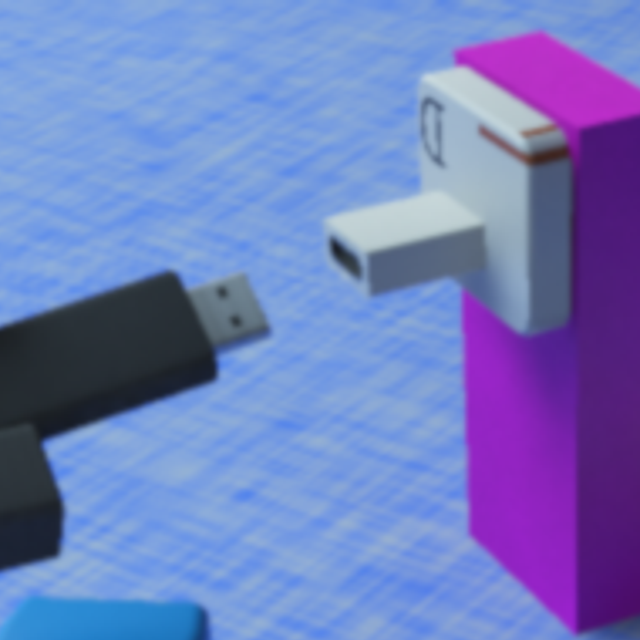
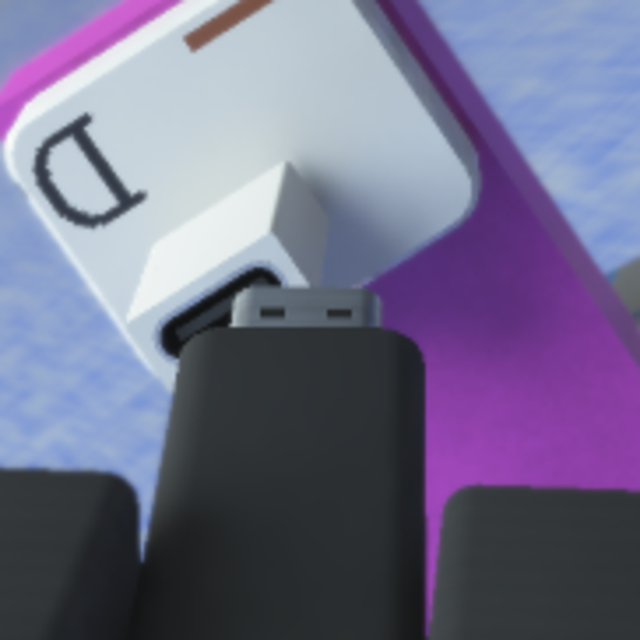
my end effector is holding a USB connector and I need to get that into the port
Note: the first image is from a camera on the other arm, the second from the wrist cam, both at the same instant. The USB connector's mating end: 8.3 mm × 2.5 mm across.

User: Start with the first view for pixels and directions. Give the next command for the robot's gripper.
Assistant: Tilt the USB connector's rear end 4.5° up in the image and 5.6° toward the camera, pivoting on its tip. Turn it 34.4° counterclockwise, as seen from its rear end. Move the USB connector 2.4 mm up in the image and 8.4 mm away from the camera. Then slide it straight in.
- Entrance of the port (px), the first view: x=345, y=258
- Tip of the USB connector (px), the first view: x=257, y=303
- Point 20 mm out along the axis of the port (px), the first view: x=180, y=298
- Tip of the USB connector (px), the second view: x=308, y=305
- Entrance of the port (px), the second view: x=220, y=313
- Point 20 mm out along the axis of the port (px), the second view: x=185, y=447
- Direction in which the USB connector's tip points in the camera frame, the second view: [-0.03, -0.28, 0.96]
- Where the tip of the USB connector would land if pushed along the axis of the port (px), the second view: x=322, y=221
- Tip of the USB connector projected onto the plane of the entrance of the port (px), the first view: x=378, y=273
